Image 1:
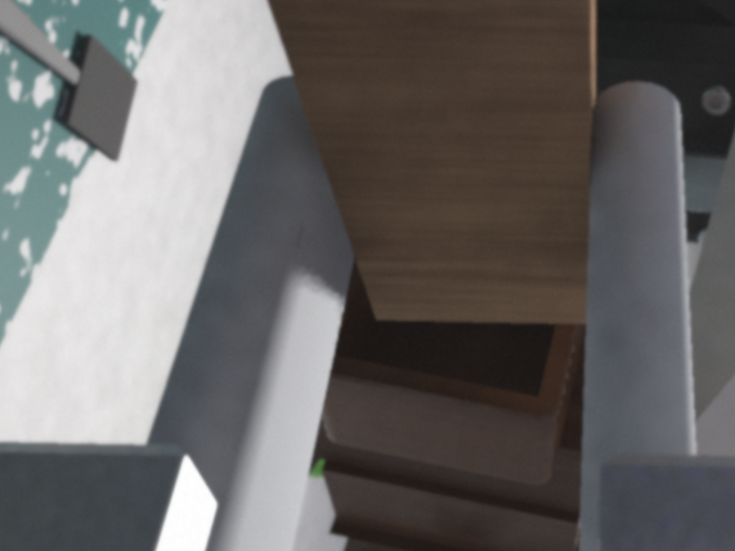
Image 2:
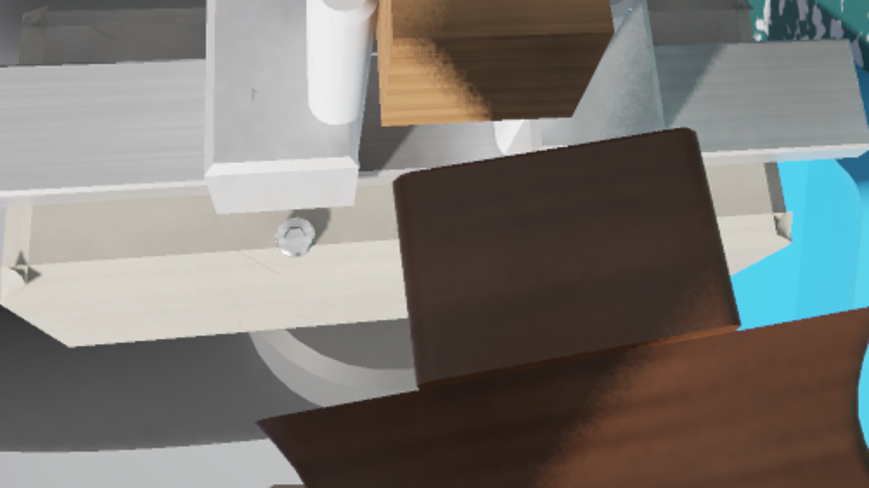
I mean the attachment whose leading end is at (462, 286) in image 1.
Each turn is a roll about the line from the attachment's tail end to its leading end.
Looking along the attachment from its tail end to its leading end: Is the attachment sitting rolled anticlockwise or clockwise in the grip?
clockwise
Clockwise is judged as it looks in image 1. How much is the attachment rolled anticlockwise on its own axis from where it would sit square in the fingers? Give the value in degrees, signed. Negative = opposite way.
2
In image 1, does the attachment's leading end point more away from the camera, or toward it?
toward
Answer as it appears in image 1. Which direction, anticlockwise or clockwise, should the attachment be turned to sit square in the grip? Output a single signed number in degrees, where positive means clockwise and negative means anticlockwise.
2
